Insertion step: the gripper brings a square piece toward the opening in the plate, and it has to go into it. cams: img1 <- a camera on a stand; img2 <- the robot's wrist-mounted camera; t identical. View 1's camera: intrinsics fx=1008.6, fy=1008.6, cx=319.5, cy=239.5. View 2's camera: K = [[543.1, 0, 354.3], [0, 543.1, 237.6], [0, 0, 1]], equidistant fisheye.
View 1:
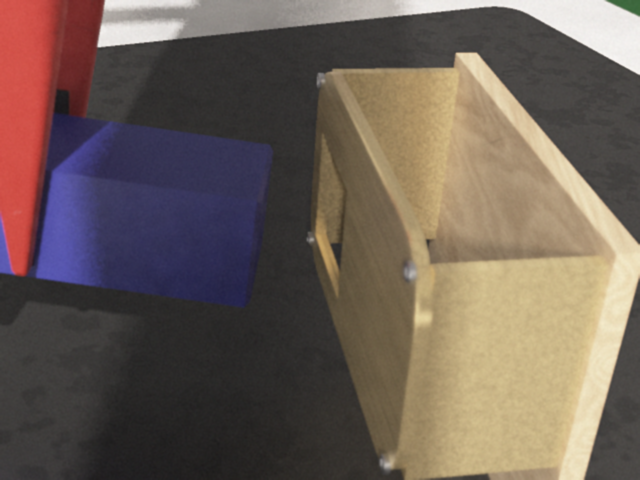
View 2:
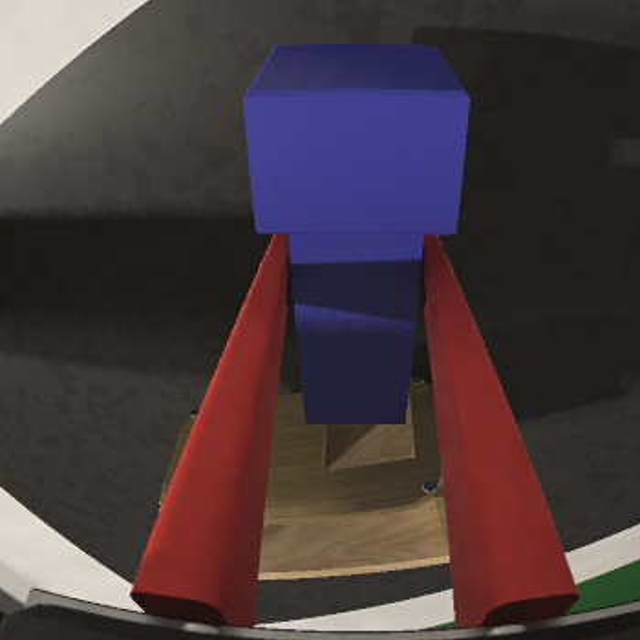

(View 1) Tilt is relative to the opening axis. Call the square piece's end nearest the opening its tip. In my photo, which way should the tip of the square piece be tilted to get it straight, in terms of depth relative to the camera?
Away from the camera

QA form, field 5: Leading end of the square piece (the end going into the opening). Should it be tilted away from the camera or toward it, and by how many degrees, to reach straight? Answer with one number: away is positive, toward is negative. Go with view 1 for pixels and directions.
10°

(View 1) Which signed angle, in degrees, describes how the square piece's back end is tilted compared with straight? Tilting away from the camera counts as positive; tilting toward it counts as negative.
+10°

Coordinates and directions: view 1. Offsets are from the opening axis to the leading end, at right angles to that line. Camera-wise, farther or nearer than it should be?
Farther

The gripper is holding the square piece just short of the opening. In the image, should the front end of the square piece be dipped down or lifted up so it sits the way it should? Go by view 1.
up

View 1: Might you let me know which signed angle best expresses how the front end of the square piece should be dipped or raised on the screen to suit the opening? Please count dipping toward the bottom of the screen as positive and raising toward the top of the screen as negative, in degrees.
-11°

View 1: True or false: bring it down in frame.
False
